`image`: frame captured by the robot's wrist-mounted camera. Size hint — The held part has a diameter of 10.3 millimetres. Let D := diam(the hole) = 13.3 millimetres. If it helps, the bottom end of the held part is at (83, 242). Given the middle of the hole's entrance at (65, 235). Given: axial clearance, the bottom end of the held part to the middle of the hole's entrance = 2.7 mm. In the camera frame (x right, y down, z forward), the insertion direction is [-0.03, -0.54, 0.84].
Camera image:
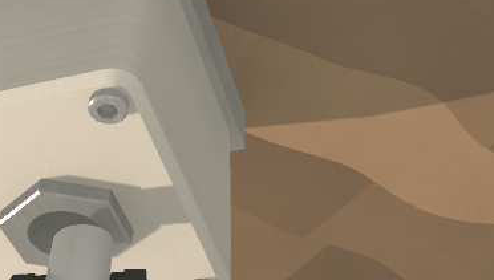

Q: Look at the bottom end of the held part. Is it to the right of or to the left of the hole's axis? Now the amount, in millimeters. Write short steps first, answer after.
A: Leading end at (83, 242), hole at (65, 235)
Gap along the axis ≈ 2.7 mm
Pushed straight in, it lands at (86, 228)
Its miss has a component of 19.1 px to the right
Scale that way ≈ 5.75 px/mm
Offset = 19.1 / 5.75 = 3.3 mm
Final answer: Right, 3.3 mm

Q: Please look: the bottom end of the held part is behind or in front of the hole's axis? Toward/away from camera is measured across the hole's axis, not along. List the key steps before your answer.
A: Leading end at (83, 242), hole at (65, 235)
Gap along the axis ≈ 2.7 mm
Pushed straight in, it lands at (86, 228)
Its miss has a component of 9.1 px toward the viewer
Scale that way ≈ 3.55 px/mm
Offset = 9.1 / 3.55 = 2.6 mm
Final answer: In front

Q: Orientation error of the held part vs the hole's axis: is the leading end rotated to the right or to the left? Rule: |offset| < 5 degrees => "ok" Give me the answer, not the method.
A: ok

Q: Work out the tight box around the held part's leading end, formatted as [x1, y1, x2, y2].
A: [52, 224, 113, 259]

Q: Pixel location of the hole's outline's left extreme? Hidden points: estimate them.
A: (27, 230)
